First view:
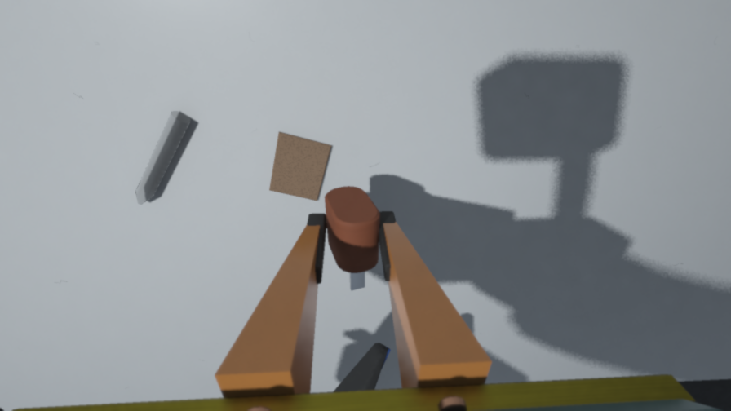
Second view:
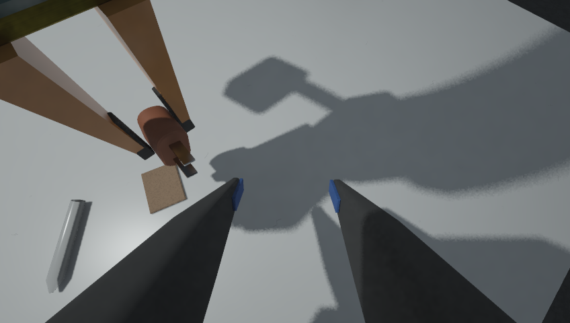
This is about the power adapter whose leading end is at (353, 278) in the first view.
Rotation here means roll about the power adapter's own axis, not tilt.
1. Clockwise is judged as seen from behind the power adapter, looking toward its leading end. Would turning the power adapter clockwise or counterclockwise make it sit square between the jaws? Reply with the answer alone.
clockwise

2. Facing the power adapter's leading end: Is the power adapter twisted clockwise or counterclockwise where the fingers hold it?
clockwise
